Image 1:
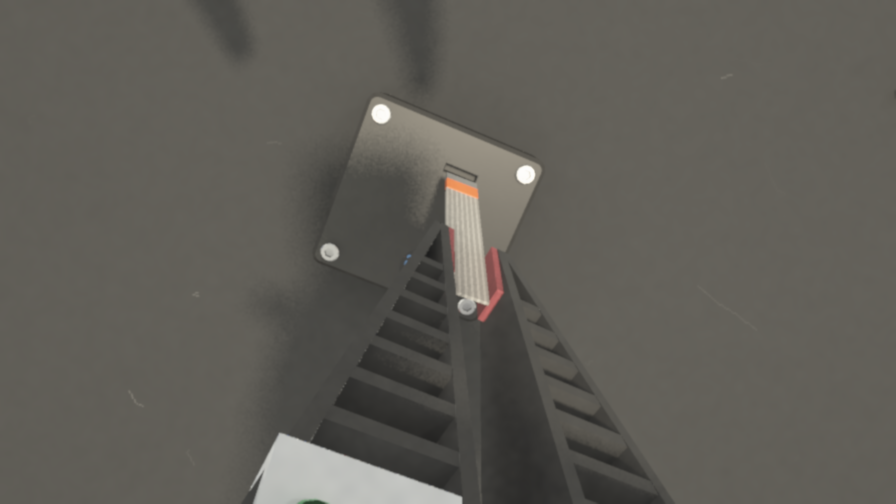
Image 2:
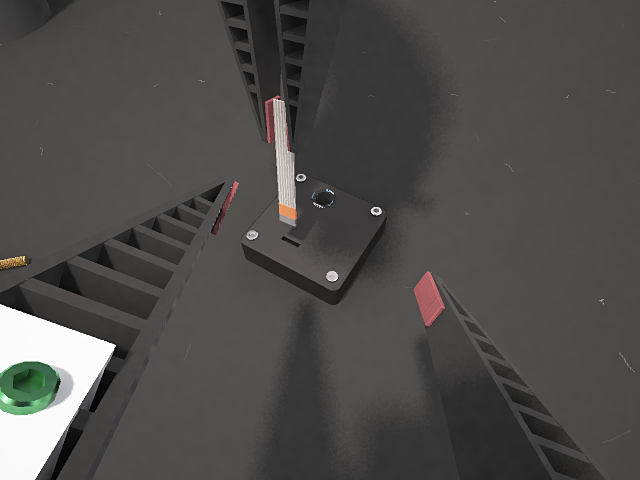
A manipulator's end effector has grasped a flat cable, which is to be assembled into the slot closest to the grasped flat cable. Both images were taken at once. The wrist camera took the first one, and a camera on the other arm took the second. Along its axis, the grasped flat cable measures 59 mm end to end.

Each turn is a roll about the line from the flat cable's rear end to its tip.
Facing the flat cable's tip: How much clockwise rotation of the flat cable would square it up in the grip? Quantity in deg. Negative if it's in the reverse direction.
-5
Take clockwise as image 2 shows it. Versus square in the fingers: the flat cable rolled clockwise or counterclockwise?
counterclockwise
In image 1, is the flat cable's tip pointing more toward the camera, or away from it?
away
